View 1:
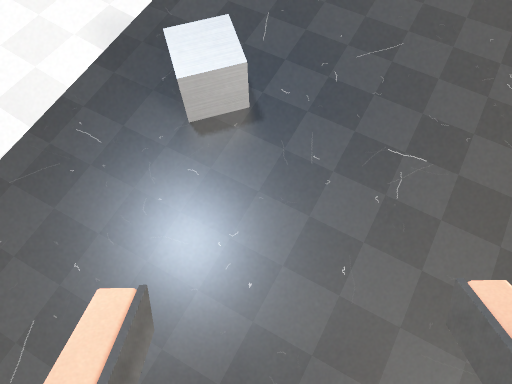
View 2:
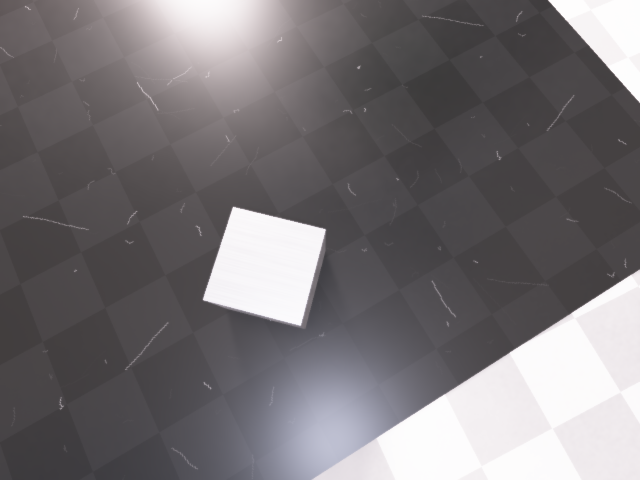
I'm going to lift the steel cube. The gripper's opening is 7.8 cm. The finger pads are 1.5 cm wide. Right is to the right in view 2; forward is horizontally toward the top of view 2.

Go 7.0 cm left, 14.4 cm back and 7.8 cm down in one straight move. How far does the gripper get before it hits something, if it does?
About 13.3 cm
